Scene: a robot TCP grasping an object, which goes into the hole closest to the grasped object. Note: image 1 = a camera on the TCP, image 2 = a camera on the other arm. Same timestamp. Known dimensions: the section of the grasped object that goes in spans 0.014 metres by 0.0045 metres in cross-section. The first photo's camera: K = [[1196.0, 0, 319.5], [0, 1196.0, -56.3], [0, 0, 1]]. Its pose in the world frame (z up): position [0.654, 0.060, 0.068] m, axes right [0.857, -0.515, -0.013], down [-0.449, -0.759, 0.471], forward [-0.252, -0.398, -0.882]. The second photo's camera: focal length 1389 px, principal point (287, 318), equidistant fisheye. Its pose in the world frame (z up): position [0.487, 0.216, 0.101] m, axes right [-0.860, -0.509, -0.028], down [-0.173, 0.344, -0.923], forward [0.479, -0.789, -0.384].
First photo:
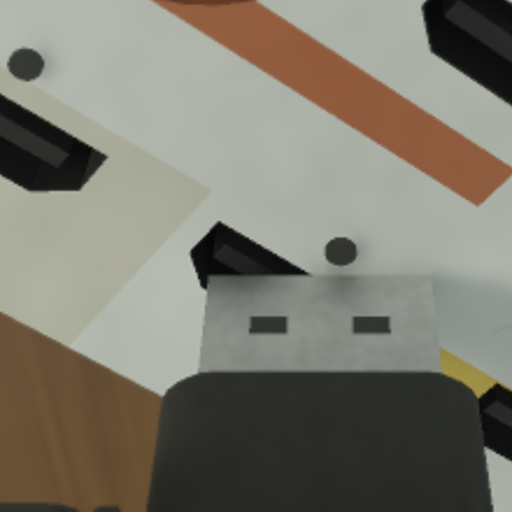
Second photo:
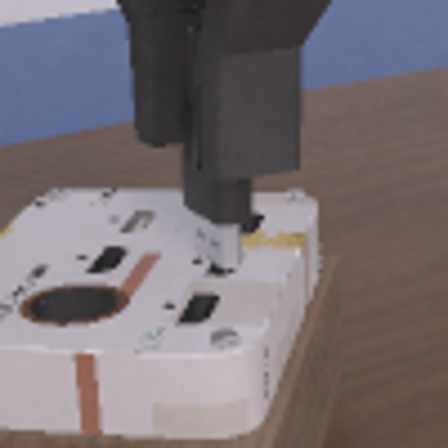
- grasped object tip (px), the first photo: (319, 299)
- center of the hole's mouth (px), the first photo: (289, 300)
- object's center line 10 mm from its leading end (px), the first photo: (319, 430)
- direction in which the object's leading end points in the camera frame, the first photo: [0.00, -0.49, 0.87]
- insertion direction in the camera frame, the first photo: [0.01, -0.47, 0.88]
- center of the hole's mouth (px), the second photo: (225, 262)
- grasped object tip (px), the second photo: (219, 258)
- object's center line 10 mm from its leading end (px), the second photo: (217, 208)
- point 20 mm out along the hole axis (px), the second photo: (221, 160)
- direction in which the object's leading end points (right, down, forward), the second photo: [0.02, 0.93, 0.37]
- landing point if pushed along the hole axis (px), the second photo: (219, 259)
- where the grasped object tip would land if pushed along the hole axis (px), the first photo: (320, 296)

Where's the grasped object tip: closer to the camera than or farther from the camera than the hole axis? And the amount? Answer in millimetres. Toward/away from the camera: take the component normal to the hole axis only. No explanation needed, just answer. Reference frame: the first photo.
closer, 0.4 mm

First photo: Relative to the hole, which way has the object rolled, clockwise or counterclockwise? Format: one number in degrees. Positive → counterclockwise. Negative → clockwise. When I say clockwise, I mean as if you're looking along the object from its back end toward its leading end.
37

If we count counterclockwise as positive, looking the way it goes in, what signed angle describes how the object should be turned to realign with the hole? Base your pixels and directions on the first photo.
-37°

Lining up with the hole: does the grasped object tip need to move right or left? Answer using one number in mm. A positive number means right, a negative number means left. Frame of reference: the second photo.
1.2
